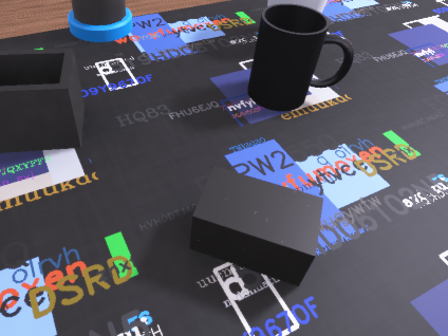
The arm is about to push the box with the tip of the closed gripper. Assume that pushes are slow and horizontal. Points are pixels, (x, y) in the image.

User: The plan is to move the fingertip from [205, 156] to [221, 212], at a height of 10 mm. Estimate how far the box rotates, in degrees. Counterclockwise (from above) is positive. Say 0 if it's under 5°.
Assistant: 17

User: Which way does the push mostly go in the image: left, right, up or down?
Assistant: down
